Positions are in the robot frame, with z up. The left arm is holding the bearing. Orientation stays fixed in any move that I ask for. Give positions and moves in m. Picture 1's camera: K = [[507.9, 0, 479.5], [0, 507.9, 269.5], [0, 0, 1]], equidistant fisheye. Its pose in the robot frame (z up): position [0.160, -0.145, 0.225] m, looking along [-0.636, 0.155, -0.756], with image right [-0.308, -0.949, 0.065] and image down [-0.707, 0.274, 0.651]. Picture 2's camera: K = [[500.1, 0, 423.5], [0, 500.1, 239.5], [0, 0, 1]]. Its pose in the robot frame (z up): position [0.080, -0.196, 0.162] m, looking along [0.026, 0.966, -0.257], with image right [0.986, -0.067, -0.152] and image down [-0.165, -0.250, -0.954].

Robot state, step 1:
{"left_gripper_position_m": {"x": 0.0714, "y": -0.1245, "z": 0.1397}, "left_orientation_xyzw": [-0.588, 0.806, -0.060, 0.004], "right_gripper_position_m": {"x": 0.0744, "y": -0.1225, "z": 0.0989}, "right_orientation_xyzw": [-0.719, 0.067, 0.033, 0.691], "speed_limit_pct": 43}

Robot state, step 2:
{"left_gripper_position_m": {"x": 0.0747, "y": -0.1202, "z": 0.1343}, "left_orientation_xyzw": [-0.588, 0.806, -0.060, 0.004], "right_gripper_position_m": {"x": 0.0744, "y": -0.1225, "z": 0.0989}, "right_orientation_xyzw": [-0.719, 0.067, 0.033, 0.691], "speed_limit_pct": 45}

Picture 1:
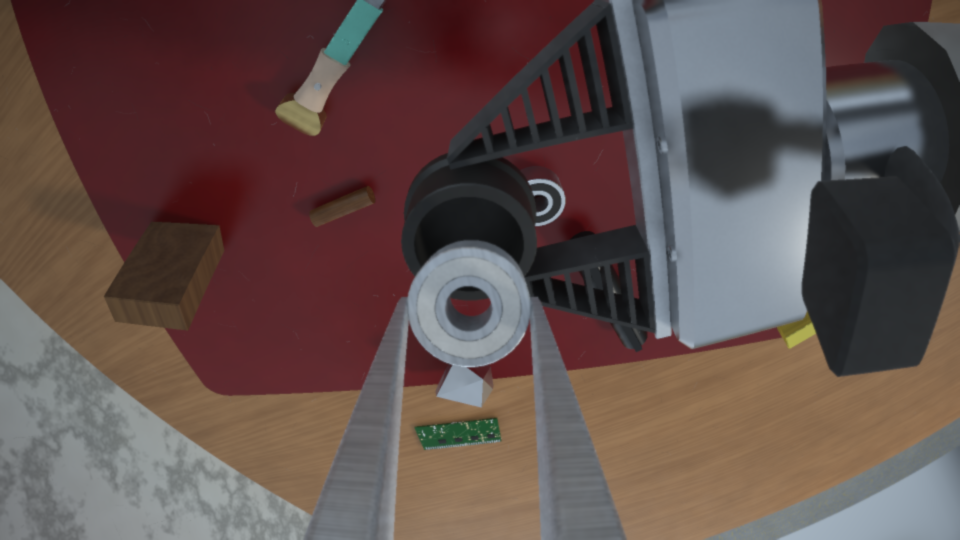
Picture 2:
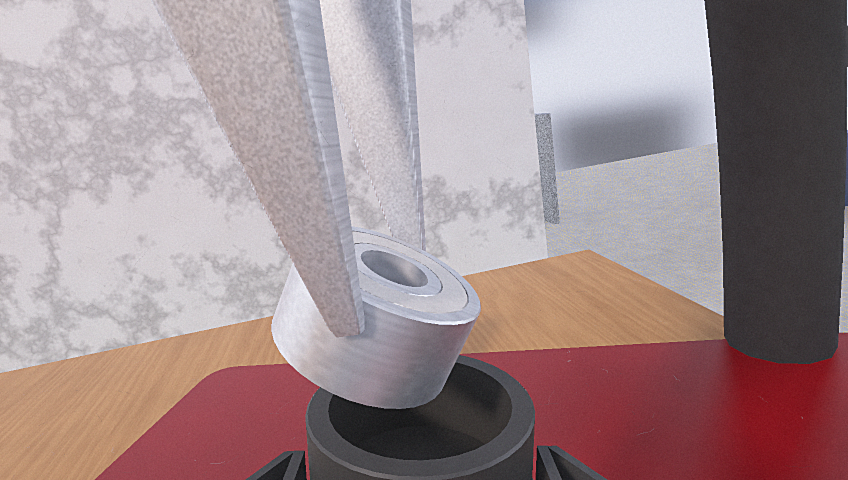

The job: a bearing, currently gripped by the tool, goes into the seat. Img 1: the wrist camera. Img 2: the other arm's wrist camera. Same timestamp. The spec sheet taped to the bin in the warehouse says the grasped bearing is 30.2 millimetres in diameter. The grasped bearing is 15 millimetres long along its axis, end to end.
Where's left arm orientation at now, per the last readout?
[-0.588, 0.806, -0.060, 0.004]
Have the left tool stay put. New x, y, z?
{"x": 0.0747, "y": -0.1202, "z": 0.1343}
